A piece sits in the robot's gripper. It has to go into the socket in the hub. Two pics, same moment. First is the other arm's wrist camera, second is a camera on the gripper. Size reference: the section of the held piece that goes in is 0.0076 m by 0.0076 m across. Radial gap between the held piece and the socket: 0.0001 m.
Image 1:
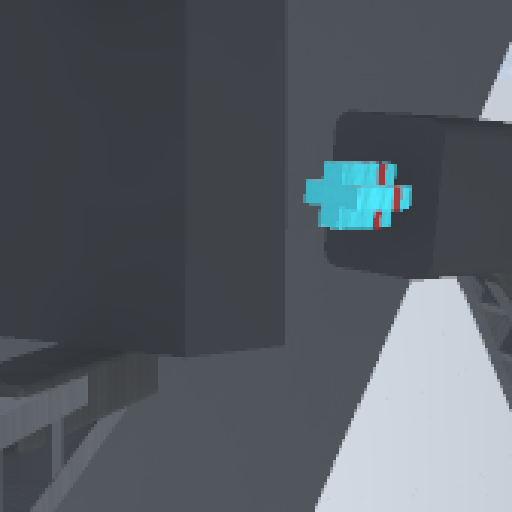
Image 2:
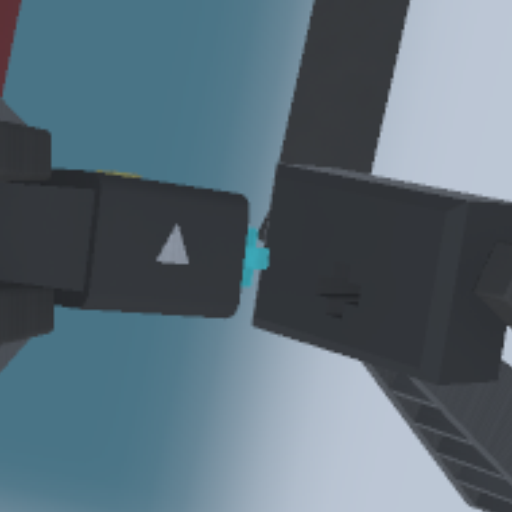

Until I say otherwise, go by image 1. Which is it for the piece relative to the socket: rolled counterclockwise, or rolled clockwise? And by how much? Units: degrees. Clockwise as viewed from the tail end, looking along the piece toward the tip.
5.9° counterclockwise

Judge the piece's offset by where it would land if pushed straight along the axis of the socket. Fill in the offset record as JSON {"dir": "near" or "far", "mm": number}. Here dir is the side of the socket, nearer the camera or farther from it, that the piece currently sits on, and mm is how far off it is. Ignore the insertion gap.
{"dir": "far", "mm": 5}

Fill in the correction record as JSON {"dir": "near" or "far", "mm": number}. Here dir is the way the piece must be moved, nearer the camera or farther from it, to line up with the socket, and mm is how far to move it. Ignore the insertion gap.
{"dir": "near", "mm": 5}

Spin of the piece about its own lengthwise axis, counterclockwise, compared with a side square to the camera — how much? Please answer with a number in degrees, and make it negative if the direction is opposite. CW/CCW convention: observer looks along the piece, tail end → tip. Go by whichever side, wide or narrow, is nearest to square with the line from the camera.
7.5

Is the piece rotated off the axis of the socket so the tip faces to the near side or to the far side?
near side
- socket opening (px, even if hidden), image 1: (225, 160)
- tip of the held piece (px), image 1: (331, 194)
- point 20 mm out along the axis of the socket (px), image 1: (346, 161)
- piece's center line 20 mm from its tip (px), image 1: (422, 193)
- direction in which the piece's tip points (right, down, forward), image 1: [-0.64, 0.00, -0.77]
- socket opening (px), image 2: (337, 289)
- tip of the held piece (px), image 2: (247, 256)
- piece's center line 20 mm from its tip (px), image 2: (135, 244)
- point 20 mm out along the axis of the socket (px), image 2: (241, 289)
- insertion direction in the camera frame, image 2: [0.77, 0.03, 0.64]
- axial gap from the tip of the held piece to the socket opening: 24 mm
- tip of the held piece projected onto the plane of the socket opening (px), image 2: (364, 259)
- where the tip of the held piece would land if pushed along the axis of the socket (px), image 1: (187, 197)

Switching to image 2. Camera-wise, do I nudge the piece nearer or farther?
farther
